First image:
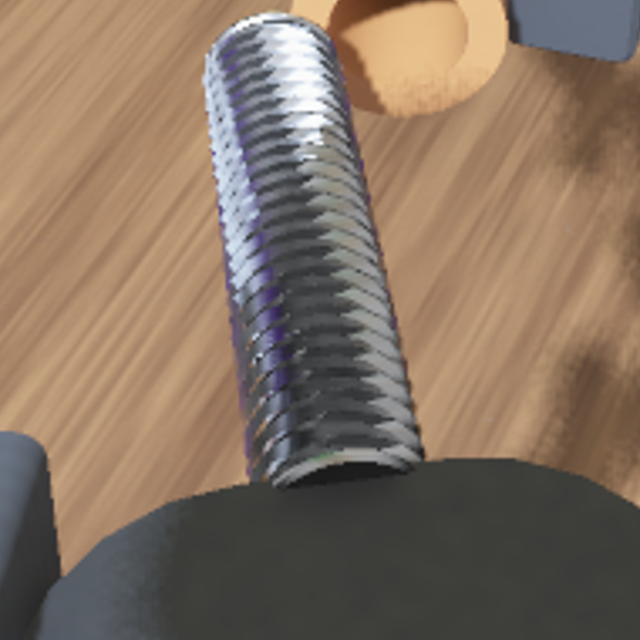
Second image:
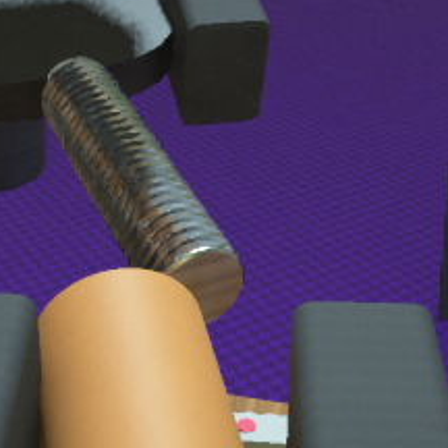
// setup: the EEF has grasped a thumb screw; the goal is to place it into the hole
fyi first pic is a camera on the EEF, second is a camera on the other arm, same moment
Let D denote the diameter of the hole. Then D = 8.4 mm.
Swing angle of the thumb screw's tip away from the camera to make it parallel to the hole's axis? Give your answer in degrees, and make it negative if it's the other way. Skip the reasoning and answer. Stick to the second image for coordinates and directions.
-4

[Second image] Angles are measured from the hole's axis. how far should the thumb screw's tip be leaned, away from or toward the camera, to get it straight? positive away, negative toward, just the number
-4°

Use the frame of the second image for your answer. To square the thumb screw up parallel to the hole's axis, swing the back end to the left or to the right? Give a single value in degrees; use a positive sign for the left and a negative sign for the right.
-11

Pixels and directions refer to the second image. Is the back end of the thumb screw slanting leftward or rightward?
It slants leftward.
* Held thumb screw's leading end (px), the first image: [271, 64]
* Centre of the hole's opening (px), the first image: [397, 32]
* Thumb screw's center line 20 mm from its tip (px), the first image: [312, 314]
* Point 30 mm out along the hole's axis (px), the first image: [372, 441]
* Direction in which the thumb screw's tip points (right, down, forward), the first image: [-0.16, -0.53, 0.84]
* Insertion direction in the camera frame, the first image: [0.04, -0.55, 0.83]
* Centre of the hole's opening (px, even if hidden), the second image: [117, 339]
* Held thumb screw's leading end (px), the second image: [201, 290]
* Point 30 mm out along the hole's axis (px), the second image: [72, 124]
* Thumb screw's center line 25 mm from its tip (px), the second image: [96, 124]
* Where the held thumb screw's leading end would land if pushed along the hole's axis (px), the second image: [212, 323]
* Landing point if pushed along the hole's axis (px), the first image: [277, 25]

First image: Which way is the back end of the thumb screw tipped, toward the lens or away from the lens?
Toward the lens

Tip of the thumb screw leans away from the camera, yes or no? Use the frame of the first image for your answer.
Yes
